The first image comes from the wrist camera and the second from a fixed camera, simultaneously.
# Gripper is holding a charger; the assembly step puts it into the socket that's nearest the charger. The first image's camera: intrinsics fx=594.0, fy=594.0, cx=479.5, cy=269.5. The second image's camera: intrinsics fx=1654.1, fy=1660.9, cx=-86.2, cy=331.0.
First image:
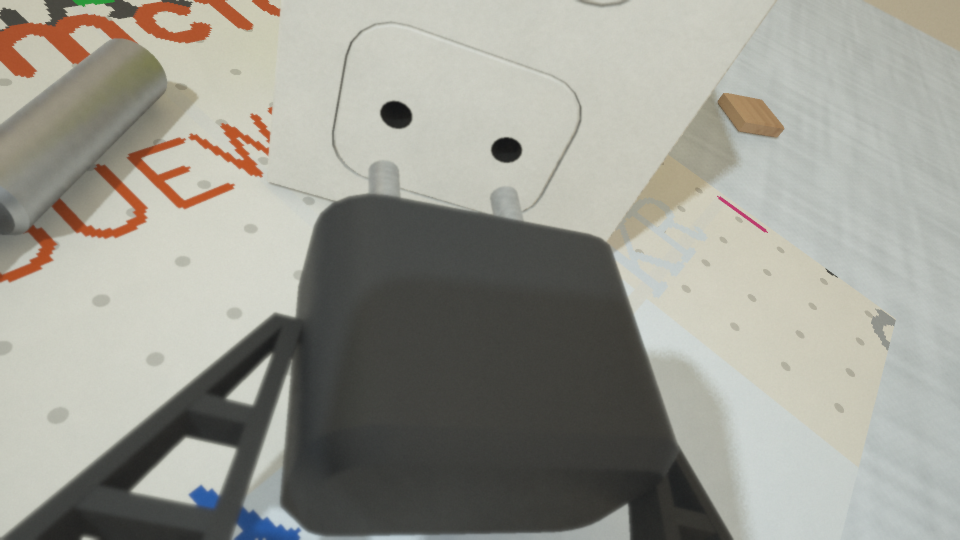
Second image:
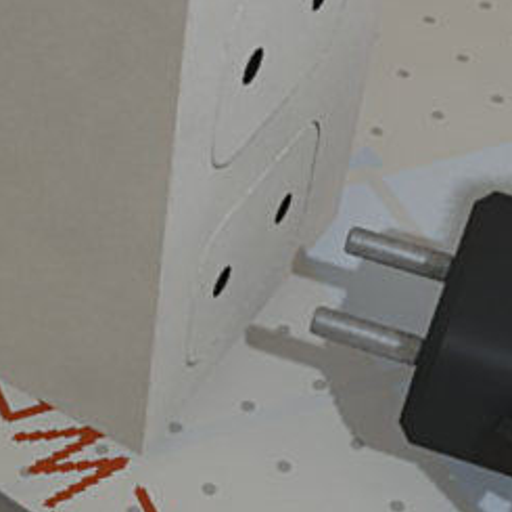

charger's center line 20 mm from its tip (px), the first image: (459,289)
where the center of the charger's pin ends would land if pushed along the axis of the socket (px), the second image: (254,242)
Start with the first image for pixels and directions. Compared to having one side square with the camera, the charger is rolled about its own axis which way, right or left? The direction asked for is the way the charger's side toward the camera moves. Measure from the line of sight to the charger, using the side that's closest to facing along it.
right
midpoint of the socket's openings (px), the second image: (253,244)
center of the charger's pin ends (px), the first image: (445,182)
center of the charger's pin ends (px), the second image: (330,277)
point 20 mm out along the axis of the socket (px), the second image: (371,299)
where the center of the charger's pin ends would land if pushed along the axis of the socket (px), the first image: (454,132)
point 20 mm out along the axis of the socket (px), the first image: (438,214)
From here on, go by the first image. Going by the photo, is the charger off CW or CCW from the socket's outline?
It's off 3° CW.
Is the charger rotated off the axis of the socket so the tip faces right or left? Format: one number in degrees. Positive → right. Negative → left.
-11
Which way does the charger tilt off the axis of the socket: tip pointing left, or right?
left
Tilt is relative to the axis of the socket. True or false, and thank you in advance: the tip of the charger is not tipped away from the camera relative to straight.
True
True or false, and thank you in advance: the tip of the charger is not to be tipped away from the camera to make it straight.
False
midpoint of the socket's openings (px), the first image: (452,133)
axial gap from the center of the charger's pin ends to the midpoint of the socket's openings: 13.1 mm
